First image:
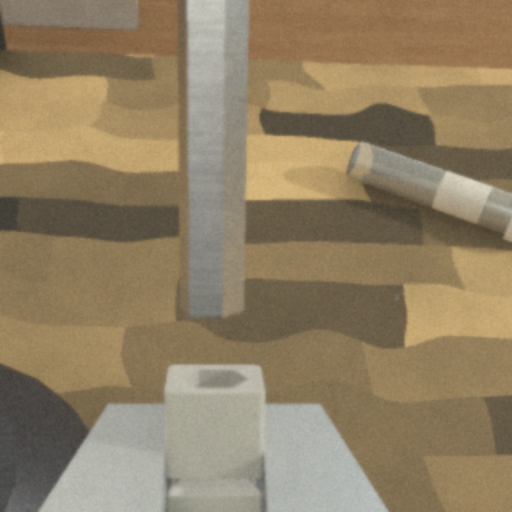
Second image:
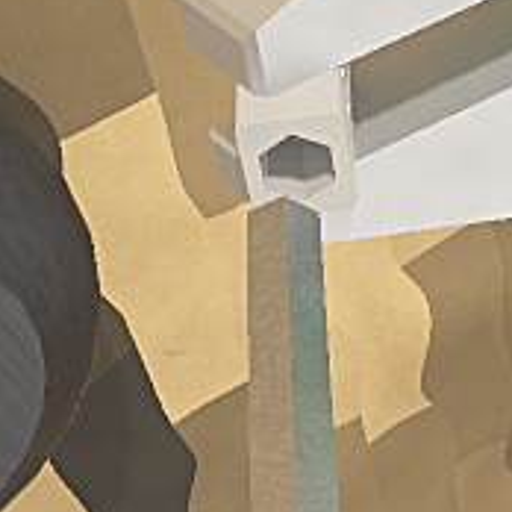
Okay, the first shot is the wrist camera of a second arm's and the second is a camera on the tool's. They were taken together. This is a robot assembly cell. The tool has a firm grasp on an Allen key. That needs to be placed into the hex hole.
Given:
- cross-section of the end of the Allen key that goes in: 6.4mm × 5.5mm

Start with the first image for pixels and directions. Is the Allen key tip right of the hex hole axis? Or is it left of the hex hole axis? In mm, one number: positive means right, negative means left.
0
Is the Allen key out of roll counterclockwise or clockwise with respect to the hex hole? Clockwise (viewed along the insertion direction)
Clockwise
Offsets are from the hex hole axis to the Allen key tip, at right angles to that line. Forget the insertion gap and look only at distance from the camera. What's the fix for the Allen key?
Move it toward the camera.
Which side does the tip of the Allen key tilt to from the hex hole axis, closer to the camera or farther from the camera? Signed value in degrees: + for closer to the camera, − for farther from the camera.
-1.3
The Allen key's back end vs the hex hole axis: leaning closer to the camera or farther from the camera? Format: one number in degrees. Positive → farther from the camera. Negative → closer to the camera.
-1.3
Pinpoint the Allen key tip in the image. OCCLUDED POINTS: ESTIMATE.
(211, 311)
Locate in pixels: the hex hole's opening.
(214, 378)
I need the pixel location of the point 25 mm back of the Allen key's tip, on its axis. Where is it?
(212, 38)
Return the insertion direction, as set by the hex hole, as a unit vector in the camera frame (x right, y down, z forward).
[-0.01, 0.96, 0.27]
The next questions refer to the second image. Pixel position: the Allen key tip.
(282, 225)
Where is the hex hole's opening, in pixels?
(297, 168)
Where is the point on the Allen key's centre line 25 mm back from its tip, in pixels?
(292, 468)
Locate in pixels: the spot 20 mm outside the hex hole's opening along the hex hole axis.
(300, 342)
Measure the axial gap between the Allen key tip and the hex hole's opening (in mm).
6 mm
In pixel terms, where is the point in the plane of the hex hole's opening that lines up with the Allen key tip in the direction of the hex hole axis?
(282, 173)
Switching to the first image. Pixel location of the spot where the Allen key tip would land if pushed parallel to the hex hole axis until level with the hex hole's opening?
(211, 374)
